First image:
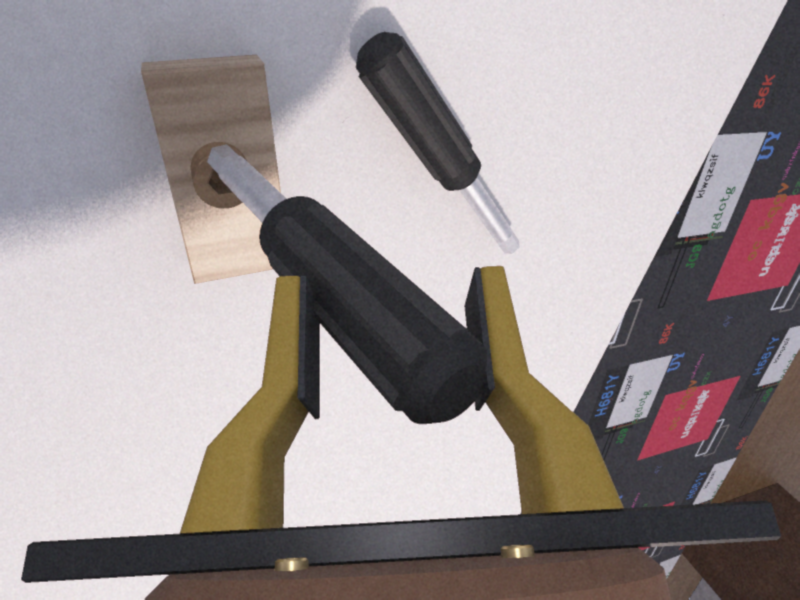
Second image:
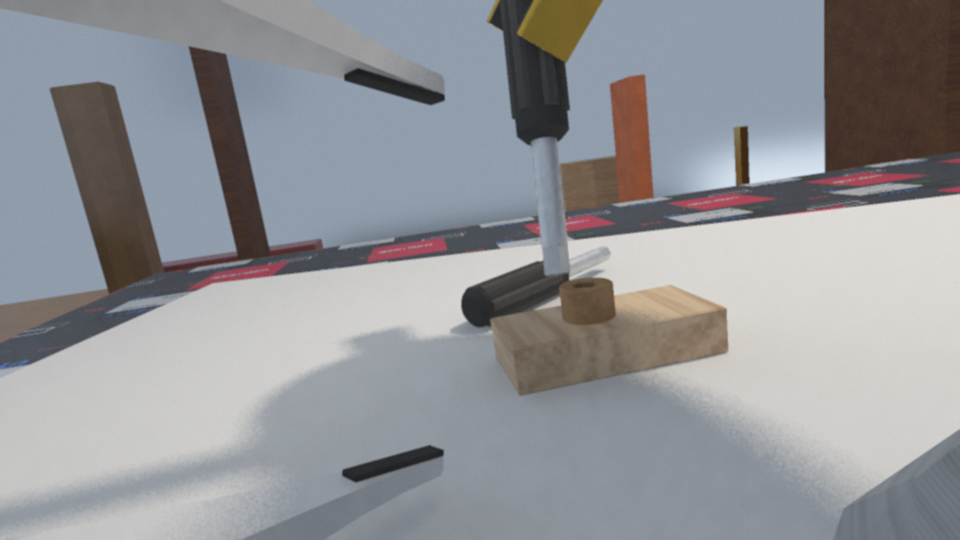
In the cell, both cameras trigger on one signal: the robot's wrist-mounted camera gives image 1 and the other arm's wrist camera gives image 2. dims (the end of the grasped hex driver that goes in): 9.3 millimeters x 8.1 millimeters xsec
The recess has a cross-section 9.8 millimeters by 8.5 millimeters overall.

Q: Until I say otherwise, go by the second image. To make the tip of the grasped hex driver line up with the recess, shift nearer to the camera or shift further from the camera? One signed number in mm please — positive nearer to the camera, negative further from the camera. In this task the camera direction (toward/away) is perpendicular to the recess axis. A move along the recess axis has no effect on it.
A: -2.7
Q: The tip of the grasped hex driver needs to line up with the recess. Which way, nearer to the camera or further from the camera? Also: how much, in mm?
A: Further, 2.7 mm
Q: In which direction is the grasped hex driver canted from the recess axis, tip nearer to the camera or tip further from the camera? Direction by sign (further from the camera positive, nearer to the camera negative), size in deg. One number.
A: -14
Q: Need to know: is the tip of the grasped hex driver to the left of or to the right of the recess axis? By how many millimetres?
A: Left, 9.4 mm
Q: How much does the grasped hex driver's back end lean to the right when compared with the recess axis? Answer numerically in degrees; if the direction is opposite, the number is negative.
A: 0
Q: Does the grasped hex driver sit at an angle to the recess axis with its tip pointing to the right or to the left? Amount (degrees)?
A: 0°
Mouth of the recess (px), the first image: x=223, y=182
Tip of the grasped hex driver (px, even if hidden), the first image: x=221, y=157
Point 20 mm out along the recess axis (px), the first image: x=231, y=206
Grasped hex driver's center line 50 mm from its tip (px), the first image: x=292, y=228
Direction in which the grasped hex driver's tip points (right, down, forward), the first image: [-0.57, -0.52, 0.64]
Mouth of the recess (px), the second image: x=585, y=283
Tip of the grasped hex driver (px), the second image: x=557, y=275
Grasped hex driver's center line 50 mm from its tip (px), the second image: x=543, y=136
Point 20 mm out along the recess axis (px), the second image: x=580, y=229
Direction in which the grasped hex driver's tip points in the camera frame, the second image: [0.10, 0.99, -0.04]
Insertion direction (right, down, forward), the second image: [0.14, 0.97, 0.21]
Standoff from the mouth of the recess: 5.0 mm
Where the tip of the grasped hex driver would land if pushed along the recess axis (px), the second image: x=559, y=288
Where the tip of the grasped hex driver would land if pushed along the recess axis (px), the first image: x=219, y=152
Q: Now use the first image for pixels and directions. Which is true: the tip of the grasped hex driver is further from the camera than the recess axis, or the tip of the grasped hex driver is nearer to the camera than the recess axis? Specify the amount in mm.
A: Nearer, 9.7 mm
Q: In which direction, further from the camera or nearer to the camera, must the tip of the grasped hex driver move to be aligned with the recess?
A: Further
